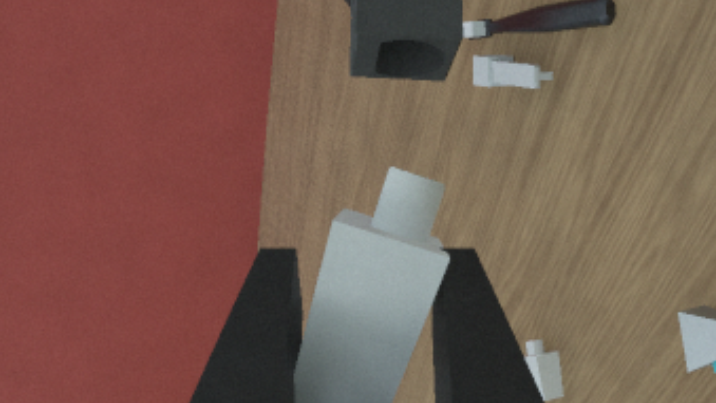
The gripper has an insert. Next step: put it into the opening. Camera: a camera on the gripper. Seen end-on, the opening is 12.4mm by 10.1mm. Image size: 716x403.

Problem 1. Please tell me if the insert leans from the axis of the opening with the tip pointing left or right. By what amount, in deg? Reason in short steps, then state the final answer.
Tip at (410, 172)
30 mm back along its center line: (347, 366)
If it were straight, that would be at (410, 383)
The difference has a component of 65.2 px left
At about 7.01 px/mm, that's 65.2 / 7.01 = 9.3 mm
Its rear end leans asin(9.3 / 30) = 18° that way, so its tip points right
=> Right, 18 degrees

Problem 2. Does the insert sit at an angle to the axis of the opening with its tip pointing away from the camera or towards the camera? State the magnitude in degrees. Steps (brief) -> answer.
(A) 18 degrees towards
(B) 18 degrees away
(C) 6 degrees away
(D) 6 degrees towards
If it were straight, the insert would be seen about 72° from end-on
It's seen about 90° from end-on
Its rear end leans 90 - 72 = 18° away from the camera, so its tip points towards the camera
=> A

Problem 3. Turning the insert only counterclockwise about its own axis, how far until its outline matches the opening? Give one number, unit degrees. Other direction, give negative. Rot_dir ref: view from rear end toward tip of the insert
-3

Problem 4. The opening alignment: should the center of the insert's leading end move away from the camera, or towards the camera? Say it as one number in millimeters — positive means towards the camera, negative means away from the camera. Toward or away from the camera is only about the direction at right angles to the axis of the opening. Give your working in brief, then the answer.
Tip at (410, 172), opening at (403, 59)
Gap along the axis ≈ 16.8 mm
Pushed straight in, it lands at (409, 67)
Its miss has a component of 8.2 px away from the camera
Scale that way ≈ 2.9 px/mm
Offset = 8.2 / 2.9 = 2.8 mm
=> 2.8

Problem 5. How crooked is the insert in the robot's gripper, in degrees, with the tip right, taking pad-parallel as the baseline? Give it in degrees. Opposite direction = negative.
17
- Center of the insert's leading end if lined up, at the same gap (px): (403, 166)
